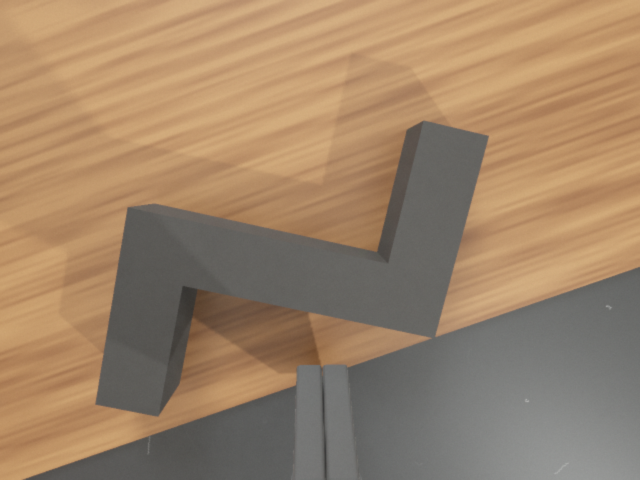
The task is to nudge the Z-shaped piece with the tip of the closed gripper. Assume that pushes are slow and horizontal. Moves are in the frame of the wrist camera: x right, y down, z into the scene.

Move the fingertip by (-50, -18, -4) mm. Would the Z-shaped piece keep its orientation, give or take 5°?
No.
